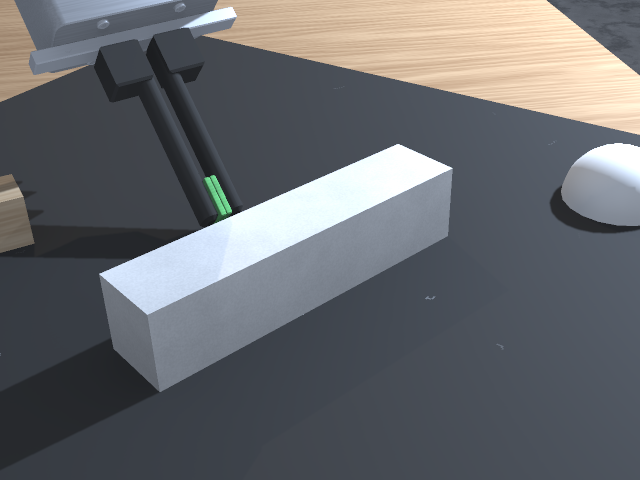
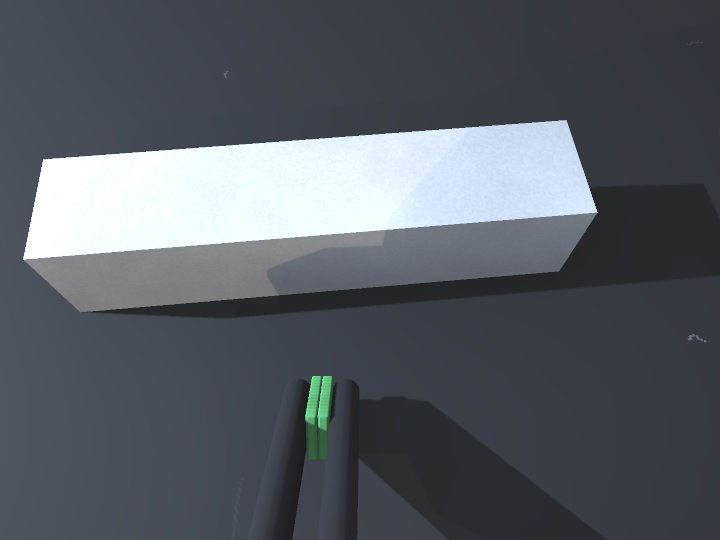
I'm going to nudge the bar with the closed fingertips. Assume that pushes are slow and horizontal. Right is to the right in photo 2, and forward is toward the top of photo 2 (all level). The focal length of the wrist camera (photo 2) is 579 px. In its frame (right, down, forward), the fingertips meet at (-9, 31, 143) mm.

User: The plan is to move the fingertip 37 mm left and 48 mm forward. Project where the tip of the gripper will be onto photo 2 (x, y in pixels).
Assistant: (198, 230)

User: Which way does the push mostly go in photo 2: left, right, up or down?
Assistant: up

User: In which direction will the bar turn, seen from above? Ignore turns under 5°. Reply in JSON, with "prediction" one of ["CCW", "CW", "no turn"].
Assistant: {"prediction": "CW"}
